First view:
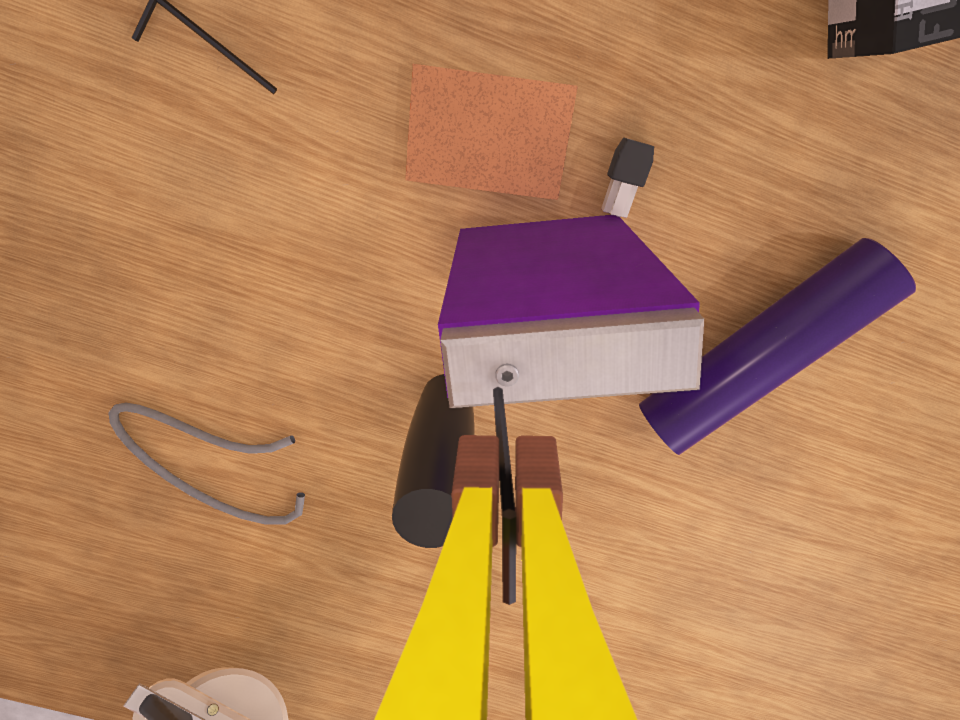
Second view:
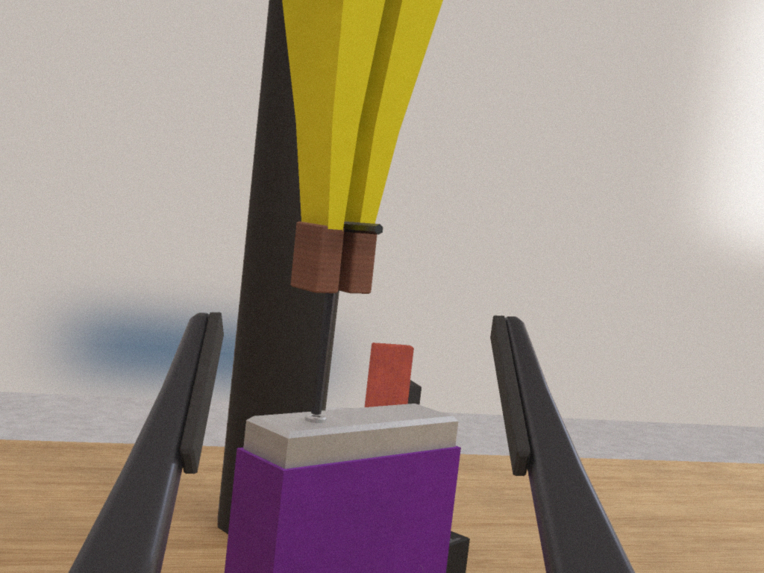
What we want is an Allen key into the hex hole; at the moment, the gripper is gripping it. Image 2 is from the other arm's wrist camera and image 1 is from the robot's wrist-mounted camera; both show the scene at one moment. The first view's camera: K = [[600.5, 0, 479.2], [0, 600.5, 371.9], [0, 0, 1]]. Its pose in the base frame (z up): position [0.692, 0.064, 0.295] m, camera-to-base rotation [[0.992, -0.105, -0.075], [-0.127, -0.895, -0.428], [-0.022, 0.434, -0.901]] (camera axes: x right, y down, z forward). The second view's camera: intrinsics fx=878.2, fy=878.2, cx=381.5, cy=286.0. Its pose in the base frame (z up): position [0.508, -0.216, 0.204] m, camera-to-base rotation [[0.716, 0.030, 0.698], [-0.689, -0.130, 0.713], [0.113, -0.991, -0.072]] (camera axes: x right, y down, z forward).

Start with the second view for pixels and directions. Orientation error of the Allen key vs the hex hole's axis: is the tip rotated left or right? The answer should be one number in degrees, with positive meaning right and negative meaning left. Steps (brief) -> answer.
Tip at (315,414)
30 mm back along its center line: (327,317)
If it were straight, that would be at (326,317)
The difference has a component of 1.2 px right
At about 3.27 px/mm, that's 1.2 / 3.27 = 0.4 mm
Its tail end leans asin(0.4 / 30) = 1° that way, so its tip points left
So: -1
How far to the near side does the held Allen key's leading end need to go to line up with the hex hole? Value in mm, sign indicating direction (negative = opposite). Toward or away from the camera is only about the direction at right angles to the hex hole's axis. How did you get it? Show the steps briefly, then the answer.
The second view: tip at (315,414), hex hole at (315,415)
The first view: tip at (497,391), hex hole at (507,376)
Let g be the gap along the axis, d the offset away from the second view's camera, and s the offset to the right in the second view
s ≈ 0.0 mm
In the second view it looks 0.6 mm out along the axis: 0.97 g + 0.22 d = 0.6
In the first view it looks 4.1 mm out along the axis: 0.44 g - 0.72 d + 0.54 s = 4.1
Solving: g = 1.7 mm, d = -4.7 mm
So: -4.7
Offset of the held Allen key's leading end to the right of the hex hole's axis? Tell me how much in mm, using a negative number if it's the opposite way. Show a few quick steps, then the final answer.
Tip at (315,414), hex hole at (315,415)
Gap along the axis ≈ 1.7 mm
Pushed straight in, it lands at (315,419)
Its miss has a component of 0.1 px left
Scale that way ≈ 3.22 px/mm
Offset = 0.1 / 3.22 = 0.0 mm
So: 0.0
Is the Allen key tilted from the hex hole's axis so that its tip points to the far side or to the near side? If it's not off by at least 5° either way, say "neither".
neither
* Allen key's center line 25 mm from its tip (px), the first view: (501,435)
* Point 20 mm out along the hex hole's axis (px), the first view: (508,411)
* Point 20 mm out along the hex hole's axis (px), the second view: (322,353)
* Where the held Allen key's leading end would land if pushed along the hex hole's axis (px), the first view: (497,388)
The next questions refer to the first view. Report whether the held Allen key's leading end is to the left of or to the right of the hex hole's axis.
Left
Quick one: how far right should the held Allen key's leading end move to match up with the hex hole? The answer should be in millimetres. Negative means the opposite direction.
2.8
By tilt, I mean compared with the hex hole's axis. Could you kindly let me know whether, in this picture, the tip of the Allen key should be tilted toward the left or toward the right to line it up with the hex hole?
The tip should be tilted toward the right.
